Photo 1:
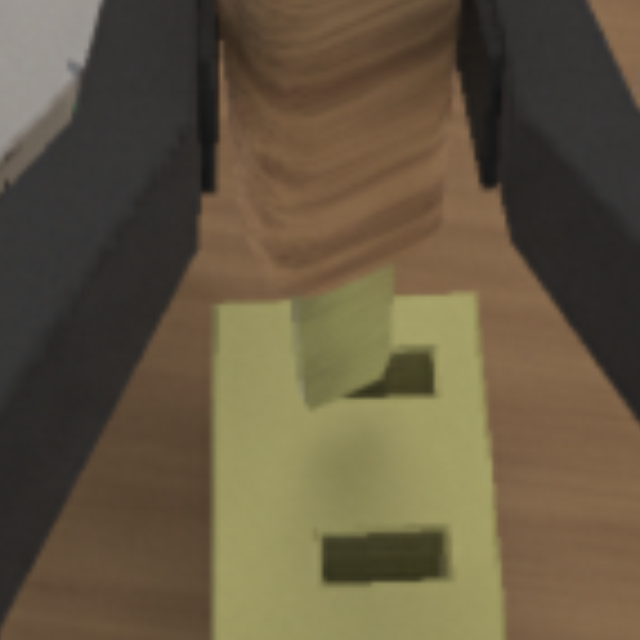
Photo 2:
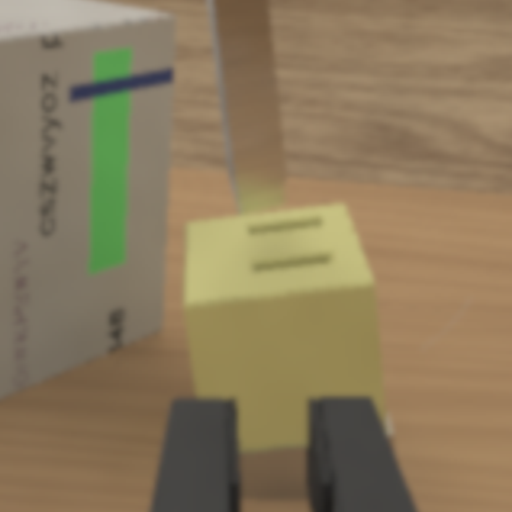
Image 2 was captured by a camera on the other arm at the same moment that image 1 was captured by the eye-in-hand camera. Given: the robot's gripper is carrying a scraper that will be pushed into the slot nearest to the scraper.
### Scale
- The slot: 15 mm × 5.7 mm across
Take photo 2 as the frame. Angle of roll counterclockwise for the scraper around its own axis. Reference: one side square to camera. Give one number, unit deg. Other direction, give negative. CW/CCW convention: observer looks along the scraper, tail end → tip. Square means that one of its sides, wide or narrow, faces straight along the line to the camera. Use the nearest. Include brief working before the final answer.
Across its tip, its midline runs from (240, 215) to (283, 204)
Square to the camera, that would run from (238, 212) to (286, 206)
So it's rolled about 25° counterclockwise
Final answer: 25

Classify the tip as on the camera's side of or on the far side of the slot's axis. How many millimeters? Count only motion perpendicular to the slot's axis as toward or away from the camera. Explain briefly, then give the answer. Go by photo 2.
Photo 2: tip at (262, 209), slot at (284, 225)
Photo 1: tip at (343, 391), slot at (375, 373)
Let g be the gap along the axis, d the offset away from photo 2's camera, and s the offset to the right in photo 2
s ≈ -4.1 mm
In photo 2 it looks 3.7 mm out along the axis: 0.95 g + 0.31 d = 3.7
In photo 1 it looks -2.2 mm out along the axis: 0.35 g + 0.93 d + 0.05 s = -2.2
Solving: g = 5.2 mm, d = -4.1 mm
Final answer: 4.1 mm to the camera's side

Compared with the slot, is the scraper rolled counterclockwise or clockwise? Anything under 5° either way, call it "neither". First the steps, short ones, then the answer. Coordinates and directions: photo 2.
Across its tip, its midline runs from (240, 215) to (283, 204)
Matched to the slot, that would run from (238, 212) to (286, 206)
So it's rolled about 24° counterclockwise
Final answer: counterclockwise
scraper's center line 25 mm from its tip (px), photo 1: (342, 311)
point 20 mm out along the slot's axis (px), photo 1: (377, 311)
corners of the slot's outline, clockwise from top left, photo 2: (247, 225), (318, 216), (321, 225), (248, 233)
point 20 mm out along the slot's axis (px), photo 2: (274, 131)
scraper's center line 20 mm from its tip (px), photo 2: (251, 113)
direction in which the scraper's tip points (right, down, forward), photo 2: [0.11, 0.93, 0.35]
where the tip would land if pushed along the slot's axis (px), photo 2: (265, 233)
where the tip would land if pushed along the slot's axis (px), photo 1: (343, 406)
